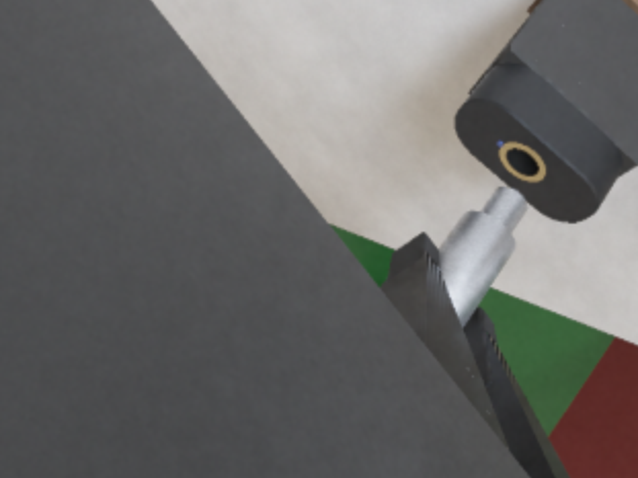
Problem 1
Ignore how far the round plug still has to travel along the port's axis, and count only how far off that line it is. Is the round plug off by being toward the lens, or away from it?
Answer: Toward the lens, 2.1 mm.

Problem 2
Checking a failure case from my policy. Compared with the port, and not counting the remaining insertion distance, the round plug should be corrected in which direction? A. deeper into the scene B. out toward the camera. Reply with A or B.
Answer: A

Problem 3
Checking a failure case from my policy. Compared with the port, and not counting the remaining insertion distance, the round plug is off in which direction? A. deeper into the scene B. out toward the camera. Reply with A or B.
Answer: B

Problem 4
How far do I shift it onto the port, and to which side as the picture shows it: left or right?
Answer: 3.5 mm to the left

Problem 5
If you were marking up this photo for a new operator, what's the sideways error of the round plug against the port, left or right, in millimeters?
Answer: Right, 3.5 mm

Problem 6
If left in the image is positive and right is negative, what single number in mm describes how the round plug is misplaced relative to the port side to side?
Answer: -3.5 mm
